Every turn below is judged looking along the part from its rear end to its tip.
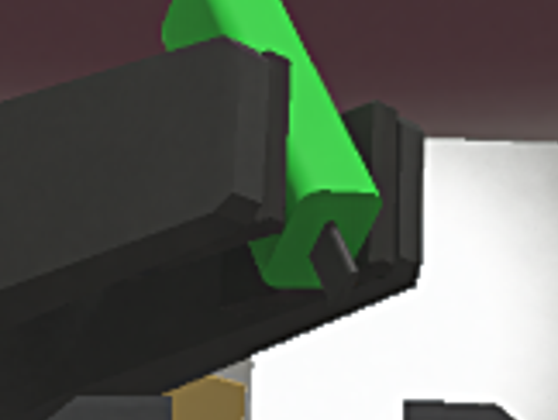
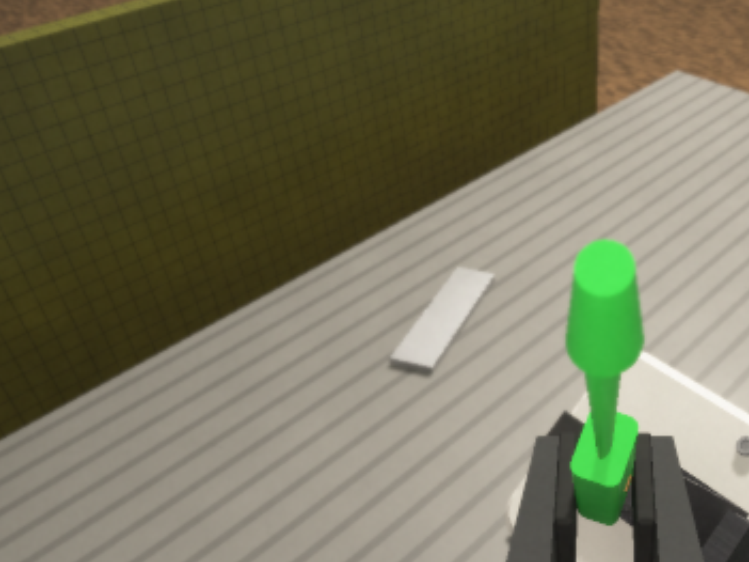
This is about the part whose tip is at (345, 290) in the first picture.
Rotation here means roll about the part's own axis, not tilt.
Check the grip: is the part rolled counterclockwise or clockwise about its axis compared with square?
clockwise

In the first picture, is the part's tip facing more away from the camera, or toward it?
toward
